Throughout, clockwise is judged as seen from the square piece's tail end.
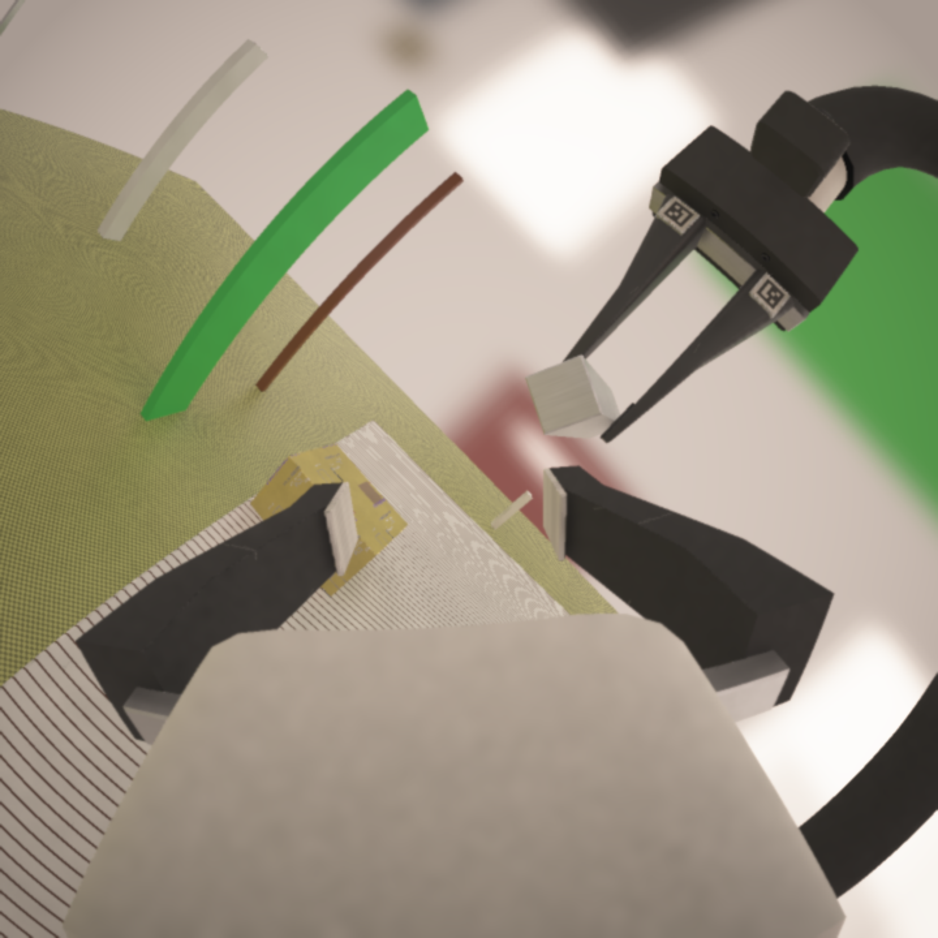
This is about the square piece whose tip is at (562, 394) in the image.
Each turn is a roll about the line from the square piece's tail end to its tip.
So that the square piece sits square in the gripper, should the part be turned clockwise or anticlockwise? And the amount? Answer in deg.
27 degrees clockwise
